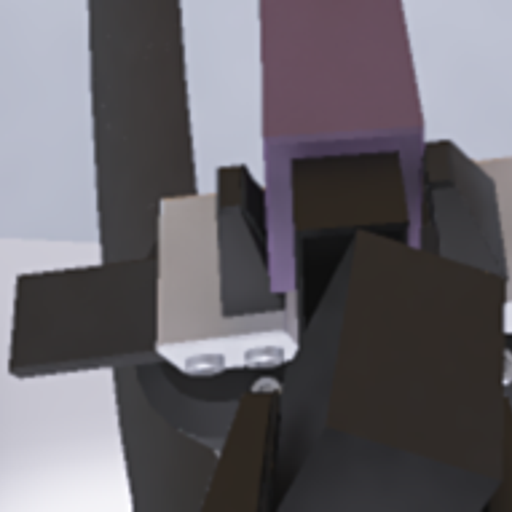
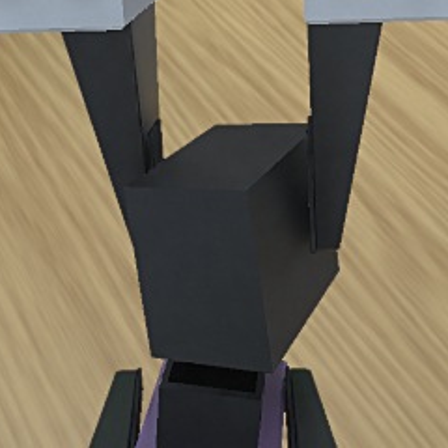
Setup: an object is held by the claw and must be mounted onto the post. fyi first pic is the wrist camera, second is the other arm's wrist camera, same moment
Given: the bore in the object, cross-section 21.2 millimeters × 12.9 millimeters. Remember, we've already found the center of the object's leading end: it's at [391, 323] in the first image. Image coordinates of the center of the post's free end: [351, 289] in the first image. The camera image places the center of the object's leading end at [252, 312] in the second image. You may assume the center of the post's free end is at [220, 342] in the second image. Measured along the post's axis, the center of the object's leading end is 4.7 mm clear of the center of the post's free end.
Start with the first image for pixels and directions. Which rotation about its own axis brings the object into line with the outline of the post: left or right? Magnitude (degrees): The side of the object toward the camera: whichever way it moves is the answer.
19 deg left
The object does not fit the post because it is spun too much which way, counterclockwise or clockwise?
clockwise
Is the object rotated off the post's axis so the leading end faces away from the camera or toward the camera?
Away
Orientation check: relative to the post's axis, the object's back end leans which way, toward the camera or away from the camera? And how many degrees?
3 deg toward
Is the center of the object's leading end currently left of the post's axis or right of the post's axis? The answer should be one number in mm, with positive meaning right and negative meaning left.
4
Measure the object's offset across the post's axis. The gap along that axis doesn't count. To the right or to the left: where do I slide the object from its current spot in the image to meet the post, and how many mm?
To the left, 4 mm
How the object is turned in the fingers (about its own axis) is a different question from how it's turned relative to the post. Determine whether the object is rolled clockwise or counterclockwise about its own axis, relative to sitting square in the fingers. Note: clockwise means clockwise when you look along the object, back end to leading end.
Clockwise
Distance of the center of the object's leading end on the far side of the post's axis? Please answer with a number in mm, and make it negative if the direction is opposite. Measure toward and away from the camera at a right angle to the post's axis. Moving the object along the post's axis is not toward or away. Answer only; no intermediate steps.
0
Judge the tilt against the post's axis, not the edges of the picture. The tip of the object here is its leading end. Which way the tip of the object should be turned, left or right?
It should be turned to the left.
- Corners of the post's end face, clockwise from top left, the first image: [293, 230], [409, 221], [404, 341], [298, 351]
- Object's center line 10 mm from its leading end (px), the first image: [381, 410]
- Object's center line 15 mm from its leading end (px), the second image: [236, 200]
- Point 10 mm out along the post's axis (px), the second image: [225, 271]
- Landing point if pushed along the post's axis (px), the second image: [250, 345]
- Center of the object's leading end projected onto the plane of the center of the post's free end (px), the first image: [387, 285]
